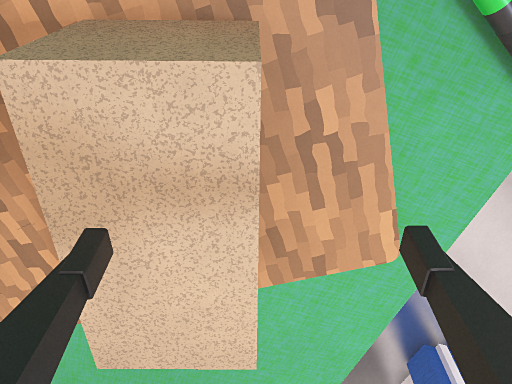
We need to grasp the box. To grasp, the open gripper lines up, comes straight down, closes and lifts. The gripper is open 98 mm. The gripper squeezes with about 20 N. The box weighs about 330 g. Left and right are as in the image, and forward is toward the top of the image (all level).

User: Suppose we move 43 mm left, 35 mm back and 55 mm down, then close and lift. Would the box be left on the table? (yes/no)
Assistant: no

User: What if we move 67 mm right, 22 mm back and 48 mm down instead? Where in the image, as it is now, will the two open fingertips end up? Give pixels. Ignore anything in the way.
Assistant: (294, 211) and (501, 209)

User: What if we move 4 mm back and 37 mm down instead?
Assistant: (140, 192) and (371, 191)

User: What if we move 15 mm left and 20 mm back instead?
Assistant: (79, 282) and (348, 280)
